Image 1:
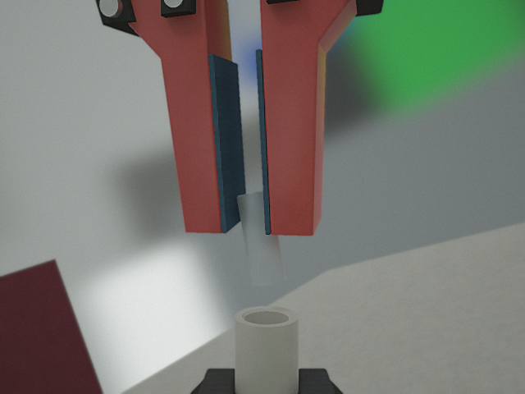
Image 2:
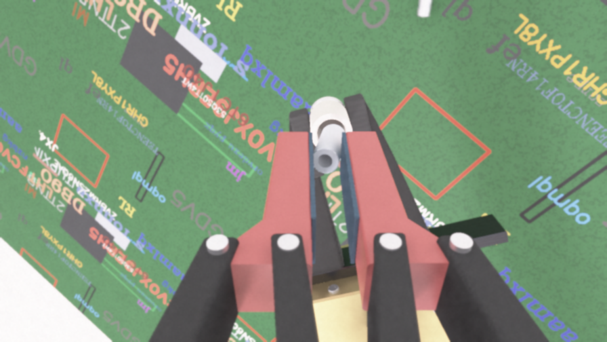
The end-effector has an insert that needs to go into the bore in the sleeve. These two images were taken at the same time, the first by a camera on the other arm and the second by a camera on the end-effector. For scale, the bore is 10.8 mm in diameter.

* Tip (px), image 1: (269, 281)
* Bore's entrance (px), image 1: (266, 315)
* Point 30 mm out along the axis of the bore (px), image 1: (266, 192)
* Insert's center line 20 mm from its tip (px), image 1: (254, 202)
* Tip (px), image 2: (333, 135)
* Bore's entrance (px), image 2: (331, 133)
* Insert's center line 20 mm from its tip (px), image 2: (326, 158)
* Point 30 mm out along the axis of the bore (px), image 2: (338, 167)
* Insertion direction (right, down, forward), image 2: [-0.01, -0.42, 0.91]
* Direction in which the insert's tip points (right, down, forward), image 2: [0.18, -0.41, 0.90]
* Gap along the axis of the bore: 7.8 mm
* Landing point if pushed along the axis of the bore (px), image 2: (332, 128)
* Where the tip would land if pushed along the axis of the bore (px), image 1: (269, 313)
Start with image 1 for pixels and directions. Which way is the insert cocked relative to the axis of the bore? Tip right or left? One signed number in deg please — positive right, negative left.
10
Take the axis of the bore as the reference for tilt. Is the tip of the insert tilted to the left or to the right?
The tip is tilted to the right.
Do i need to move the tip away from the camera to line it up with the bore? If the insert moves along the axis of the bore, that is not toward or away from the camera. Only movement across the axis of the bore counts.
No
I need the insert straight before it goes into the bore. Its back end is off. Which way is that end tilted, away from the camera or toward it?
Away from the camera.
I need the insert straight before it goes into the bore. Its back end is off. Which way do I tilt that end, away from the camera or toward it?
Toward the camera.
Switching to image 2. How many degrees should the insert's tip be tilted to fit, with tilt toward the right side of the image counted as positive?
-10°
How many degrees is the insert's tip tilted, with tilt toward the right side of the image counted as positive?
10°
